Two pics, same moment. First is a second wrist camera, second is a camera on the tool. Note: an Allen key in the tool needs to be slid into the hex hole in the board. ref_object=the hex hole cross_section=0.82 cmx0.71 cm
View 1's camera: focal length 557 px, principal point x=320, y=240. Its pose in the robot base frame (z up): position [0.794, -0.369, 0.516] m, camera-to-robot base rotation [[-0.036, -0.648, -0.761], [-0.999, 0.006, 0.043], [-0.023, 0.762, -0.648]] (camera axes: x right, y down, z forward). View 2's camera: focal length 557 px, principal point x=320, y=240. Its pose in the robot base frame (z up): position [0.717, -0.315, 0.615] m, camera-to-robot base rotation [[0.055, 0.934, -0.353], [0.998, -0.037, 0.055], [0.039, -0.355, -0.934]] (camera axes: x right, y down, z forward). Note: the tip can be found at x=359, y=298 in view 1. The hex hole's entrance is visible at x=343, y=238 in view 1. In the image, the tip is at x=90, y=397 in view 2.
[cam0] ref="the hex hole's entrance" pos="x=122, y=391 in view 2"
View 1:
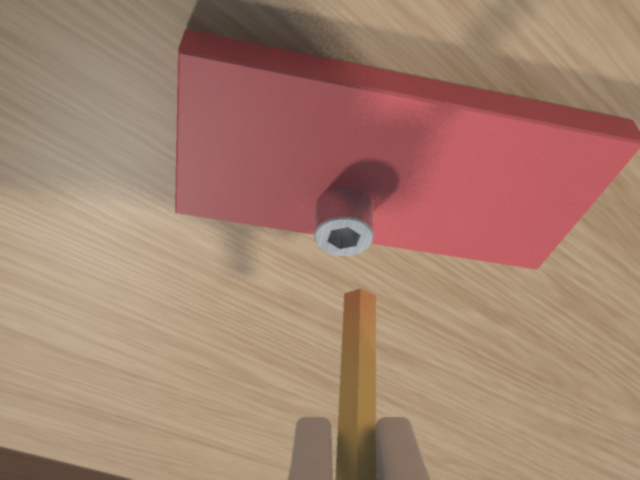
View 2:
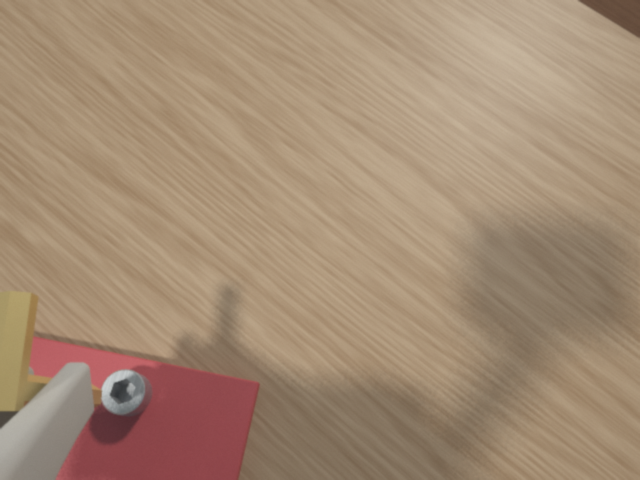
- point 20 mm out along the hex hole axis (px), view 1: x=344, y=311
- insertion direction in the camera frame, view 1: [0.02, -0.76, 0.65]
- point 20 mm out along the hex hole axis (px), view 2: x=101, y=384
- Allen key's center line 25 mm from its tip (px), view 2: x=58, y=394
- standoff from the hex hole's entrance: 0.0189 m
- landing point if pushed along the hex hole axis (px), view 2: x=111, y=403
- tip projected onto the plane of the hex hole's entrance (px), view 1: x=357, y=228

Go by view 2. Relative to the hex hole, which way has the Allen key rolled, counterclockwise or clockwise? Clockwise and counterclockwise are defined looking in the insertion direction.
counterclockwise

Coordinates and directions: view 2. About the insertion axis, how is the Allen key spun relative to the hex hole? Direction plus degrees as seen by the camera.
CCW 12°

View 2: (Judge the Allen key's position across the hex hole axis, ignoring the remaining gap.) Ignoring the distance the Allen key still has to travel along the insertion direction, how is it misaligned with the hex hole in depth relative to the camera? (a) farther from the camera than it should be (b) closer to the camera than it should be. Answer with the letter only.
a

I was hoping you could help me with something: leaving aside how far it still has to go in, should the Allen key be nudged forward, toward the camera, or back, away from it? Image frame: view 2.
forward

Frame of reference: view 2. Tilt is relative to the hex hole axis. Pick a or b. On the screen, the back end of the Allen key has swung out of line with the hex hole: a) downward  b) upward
a

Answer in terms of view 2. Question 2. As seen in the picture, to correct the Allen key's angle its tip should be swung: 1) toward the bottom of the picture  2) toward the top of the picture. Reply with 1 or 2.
1

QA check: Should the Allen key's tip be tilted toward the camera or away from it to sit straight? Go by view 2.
The tip should be tilted 4° toward the camera.

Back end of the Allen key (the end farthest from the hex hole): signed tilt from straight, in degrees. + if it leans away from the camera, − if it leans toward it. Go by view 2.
-4°

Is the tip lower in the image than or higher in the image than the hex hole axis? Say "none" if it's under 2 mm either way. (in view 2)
lower

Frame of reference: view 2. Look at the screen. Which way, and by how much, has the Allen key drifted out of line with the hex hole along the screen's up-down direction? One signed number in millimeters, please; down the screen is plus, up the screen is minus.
+4.2 mm
